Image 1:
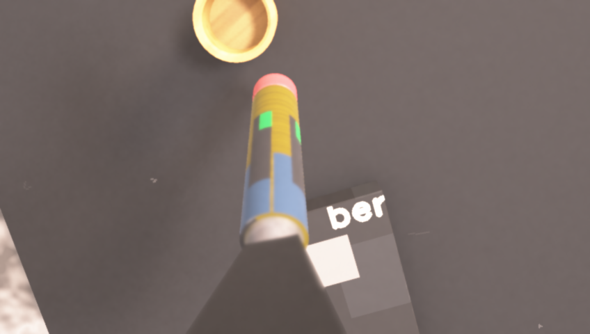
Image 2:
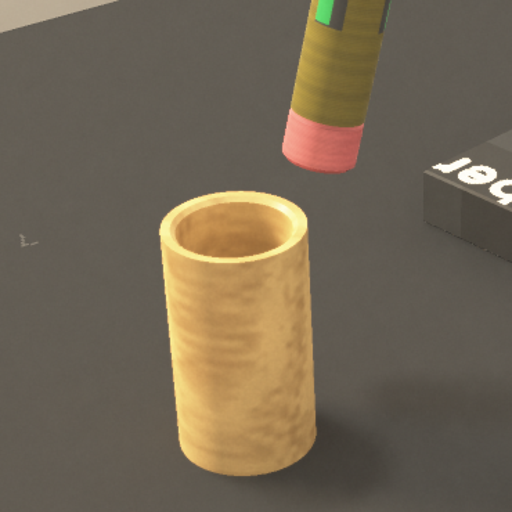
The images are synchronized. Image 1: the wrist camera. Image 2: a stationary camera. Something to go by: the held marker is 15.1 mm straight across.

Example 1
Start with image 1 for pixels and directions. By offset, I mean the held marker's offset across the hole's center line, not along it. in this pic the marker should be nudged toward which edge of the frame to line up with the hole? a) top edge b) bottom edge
a

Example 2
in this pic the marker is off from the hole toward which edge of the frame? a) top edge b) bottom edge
b

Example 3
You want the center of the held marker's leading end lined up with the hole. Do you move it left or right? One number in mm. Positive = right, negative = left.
-13

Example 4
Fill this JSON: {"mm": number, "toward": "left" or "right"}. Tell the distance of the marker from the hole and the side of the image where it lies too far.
{"mm": 13, "toward": "right"}

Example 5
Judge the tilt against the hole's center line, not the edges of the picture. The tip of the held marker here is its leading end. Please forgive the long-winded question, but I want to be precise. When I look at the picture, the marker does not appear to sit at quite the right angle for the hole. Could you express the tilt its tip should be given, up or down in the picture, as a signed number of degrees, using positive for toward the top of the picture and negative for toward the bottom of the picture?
-15°

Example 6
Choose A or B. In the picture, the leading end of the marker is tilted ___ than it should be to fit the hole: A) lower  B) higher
B
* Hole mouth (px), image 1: (234, 20)
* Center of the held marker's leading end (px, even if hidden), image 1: (274, 92)
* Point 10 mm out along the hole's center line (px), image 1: (231, 20)
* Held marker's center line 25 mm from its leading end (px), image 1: (274, 126)
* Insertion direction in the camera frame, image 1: [-0.03, -0.31, 0.95]
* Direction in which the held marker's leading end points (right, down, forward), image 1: [-0.03, -0.54, 0.84]
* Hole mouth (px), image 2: (233, 225)
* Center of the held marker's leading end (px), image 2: (318, 161)
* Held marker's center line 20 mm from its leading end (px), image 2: (337, 67)
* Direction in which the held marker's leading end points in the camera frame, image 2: [-0.22, 0.88, 0.41]
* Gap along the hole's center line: 2 mm
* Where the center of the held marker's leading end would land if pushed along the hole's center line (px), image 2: (318, 169)
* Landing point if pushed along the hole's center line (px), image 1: (275, 92)

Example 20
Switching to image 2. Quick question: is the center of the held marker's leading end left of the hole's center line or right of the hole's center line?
Right
